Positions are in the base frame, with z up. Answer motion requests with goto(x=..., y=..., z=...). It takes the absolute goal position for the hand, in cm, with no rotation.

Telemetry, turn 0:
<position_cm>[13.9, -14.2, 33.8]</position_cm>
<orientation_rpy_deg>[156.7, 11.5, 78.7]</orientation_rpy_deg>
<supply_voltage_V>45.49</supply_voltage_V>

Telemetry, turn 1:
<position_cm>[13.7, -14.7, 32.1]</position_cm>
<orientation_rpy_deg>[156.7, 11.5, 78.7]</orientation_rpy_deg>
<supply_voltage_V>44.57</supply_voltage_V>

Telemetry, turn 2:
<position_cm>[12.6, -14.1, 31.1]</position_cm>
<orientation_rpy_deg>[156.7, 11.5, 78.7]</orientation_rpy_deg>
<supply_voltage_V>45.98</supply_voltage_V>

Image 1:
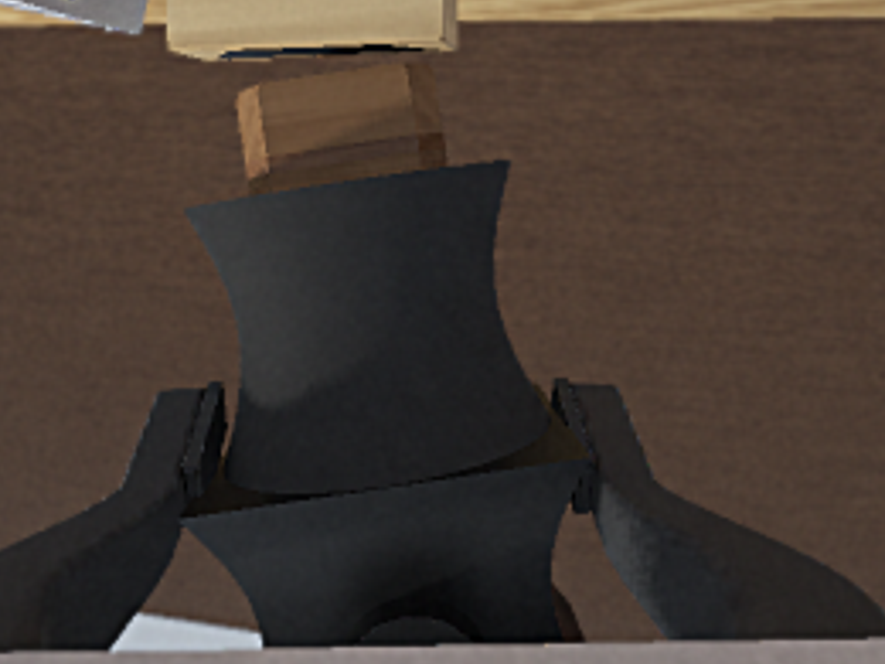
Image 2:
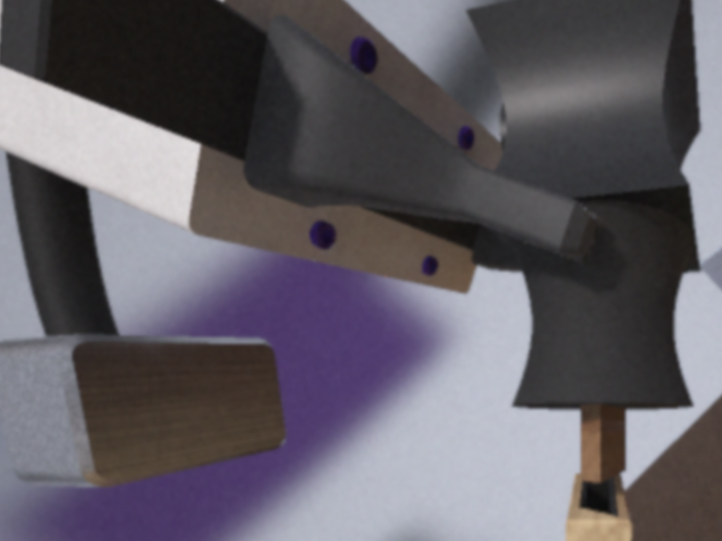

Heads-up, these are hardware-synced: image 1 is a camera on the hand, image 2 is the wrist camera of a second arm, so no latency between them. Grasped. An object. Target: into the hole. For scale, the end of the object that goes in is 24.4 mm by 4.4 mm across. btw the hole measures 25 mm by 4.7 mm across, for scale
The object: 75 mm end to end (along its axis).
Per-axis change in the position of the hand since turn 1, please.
[-1.1, 0.6, -1.0]
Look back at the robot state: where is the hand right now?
[12.6, -14.1, 31.1]
